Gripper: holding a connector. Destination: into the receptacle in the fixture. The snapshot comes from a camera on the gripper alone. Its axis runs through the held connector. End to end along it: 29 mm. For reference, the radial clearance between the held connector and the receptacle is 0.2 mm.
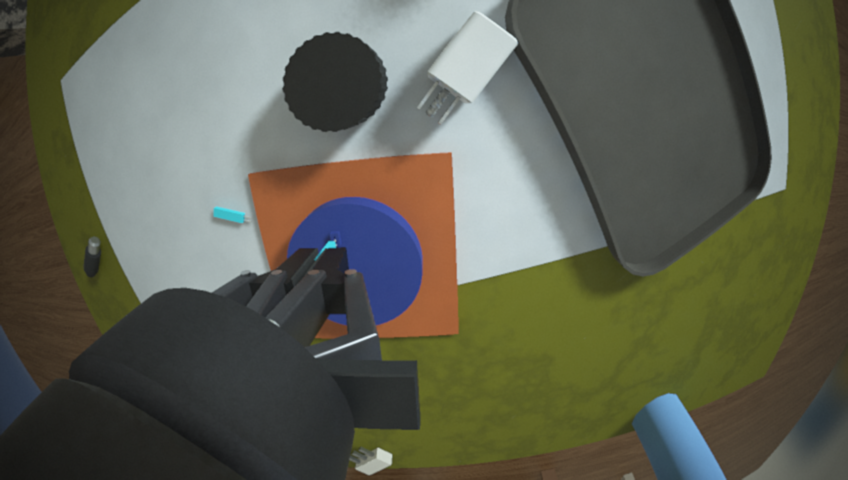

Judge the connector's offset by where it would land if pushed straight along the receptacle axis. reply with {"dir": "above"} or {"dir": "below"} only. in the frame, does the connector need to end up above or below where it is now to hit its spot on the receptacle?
{"dir": "above"}
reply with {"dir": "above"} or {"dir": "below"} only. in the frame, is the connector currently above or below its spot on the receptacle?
{"dir": "below"}
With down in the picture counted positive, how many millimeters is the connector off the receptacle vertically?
1.5 mm
